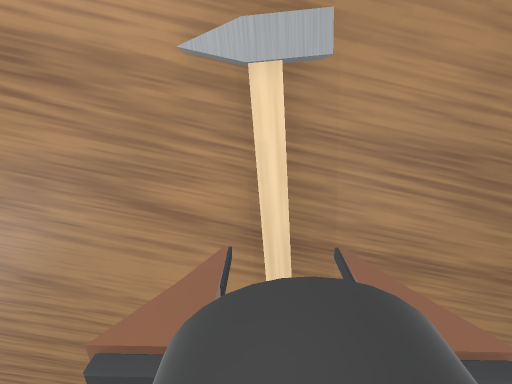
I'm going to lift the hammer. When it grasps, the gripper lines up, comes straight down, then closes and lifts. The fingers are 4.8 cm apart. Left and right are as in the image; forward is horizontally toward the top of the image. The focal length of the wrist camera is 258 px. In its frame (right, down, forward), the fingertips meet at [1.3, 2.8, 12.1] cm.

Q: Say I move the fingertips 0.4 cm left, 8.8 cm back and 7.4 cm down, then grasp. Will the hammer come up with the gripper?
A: No.

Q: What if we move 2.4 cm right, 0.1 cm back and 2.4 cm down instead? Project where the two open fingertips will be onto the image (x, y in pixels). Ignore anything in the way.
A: [279, 229] and [365, 230]

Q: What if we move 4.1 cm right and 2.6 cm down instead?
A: [309, 226] and [395, 227]

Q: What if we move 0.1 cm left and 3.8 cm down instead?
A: [237, 216] and [315, 216]

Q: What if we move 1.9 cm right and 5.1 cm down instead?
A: [269, 208] and [343, 208]

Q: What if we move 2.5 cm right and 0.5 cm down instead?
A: [283, 246] and [382, 247]

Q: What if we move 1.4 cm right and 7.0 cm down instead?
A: [261, 198] and [328, 198]

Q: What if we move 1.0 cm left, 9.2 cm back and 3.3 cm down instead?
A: [227, 335] and [294, 336]
